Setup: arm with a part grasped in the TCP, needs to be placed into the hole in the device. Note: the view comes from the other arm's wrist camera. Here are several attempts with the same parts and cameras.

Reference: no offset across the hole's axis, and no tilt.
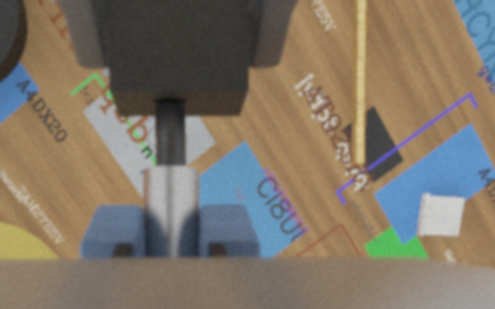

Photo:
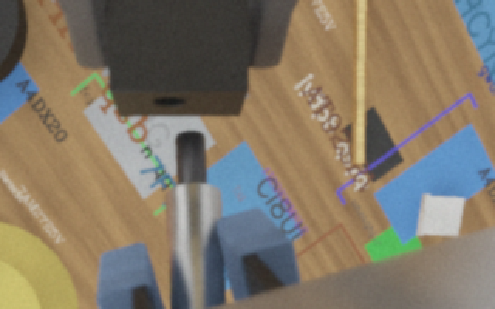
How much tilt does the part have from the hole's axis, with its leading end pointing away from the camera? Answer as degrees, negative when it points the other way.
+14

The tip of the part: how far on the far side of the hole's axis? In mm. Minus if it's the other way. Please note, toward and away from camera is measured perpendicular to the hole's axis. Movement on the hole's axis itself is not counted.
+2

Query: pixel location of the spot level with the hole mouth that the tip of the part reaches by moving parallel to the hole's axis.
x=189, y=104

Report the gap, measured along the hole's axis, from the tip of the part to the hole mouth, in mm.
6 mm

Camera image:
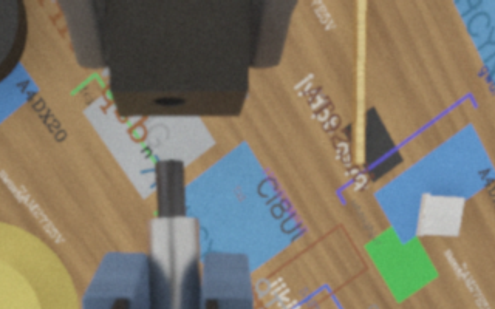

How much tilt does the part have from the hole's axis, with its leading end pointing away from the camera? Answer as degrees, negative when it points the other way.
+1

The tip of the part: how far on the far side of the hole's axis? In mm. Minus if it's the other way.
+6

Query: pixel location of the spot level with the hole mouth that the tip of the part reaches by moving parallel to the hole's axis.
x=168, y=109

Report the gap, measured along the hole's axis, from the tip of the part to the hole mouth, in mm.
10 mm

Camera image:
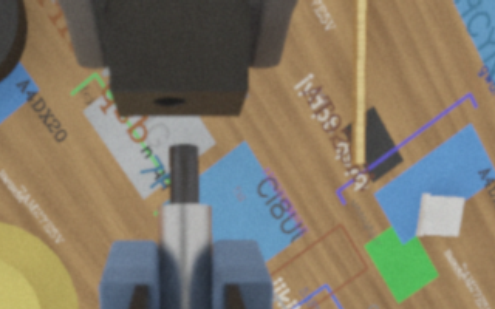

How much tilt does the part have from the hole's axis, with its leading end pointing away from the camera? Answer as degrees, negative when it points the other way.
0

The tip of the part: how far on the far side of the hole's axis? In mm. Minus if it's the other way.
+2

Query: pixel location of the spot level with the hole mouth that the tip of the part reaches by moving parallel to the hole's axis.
x=183, y=104

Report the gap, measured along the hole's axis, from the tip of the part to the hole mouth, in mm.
8 mm

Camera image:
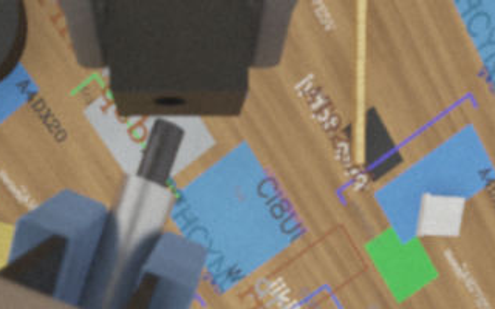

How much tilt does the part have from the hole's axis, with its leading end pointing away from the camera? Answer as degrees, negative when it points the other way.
0

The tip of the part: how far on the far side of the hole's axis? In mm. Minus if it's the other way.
-6

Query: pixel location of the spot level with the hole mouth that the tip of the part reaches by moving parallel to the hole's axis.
x=169, y=94

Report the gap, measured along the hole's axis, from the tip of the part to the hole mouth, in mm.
5 mm

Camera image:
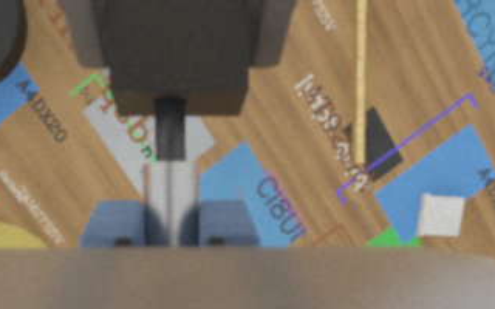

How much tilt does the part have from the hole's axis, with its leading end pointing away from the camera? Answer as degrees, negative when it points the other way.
0

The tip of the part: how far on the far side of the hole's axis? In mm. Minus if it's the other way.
0

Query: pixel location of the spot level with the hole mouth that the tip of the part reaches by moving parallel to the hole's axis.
x=169, y=102

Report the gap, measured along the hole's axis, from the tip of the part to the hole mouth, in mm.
0 mm

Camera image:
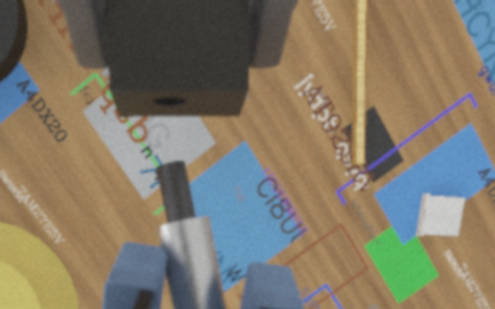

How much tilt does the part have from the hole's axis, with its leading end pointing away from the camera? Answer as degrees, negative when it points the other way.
0

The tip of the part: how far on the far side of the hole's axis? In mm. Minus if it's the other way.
+3

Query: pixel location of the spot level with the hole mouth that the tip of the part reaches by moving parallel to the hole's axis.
x=169, y=105

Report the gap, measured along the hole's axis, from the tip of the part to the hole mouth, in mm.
11 mm

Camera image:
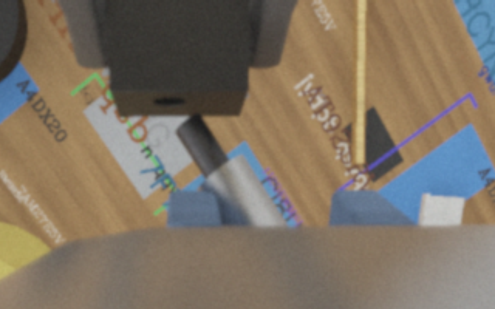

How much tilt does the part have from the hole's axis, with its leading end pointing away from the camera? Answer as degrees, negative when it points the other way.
+4

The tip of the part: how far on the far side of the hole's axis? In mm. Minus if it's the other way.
+2

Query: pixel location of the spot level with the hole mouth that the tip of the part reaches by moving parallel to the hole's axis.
x=187, y=104

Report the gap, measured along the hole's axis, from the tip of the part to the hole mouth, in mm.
3 mm
